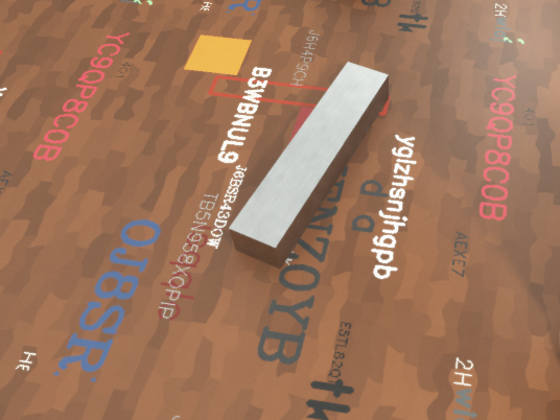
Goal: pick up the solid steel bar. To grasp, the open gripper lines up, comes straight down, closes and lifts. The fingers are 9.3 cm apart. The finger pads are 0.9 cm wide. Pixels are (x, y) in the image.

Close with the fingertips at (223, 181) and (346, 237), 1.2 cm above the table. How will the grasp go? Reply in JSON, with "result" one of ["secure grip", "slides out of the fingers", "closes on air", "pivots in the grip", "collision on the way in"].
{"result": "pivots in the grip"}
